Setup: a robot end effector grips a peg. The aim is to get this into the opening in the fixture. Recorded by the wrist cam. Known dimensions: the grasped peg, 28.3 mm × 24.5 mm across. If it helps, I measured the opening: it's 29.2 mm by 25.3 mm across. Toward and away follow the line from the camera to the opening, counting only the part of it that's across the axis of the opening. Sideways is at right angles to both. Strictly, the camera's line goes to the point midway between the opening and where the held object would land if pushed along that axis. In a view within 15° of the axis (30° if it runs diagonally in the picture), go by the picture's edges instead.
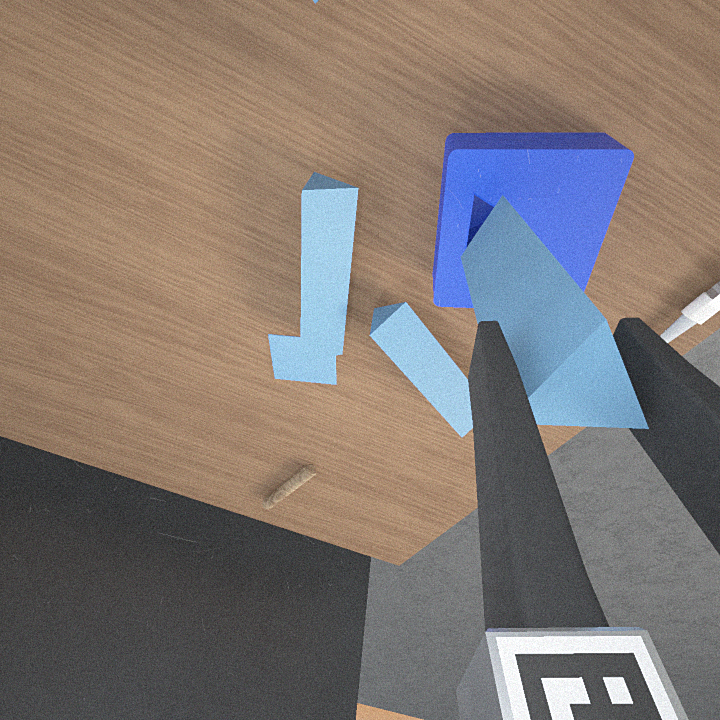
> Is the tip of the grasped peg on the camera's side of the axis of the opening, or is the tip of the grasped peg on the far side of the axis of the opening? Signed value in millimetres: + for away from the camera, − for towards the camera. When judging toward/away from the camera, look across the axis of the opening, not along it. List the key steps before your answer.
Leading end at (497, 236), opening at (488, 228)
Gap along the axis ≈ 22.0 mm
Pushed straight in, it lands at (490, 216)
Its miss has a component of 10.2 px towards the camera
Scale that way ≈ 2.07 px/mm
Offset = 10.2 / 2.07 = 4.9 mm
Final answer: -4.9
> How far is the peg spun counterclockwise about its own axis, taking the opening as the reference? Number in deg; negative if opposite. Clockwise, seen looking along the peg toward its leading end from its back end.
-28
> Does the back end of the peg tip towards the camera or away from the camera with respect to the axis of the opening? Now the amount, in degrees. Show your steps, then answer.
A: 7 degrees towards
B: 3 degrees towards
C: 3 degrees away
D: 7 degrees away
If it were straight, the peg would be seen about 26° from end-on
It's seen about 19° from end-on
Its back end leans 26 - 19 = 7° towards the camera, so its leading end points away from the camera
Final answer: A
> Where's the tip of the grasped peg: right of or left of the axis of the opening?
right
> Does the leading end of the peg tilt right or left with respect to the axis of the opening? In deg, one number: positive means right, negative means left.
-3
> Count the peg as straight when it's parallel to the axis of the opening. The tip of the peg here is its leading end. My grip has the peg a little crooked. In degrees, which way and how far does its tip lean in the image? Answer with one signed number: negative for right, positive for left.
3°
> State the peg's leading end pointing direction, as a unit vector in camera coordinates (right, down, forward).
[0.12, -0.54, 0.83]
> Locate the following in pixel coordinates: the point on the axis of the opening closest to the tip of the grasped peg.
(494, 249)
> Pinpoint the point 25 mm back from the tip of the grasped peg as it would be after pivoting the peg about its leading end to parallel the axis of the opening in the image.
(506, 265)
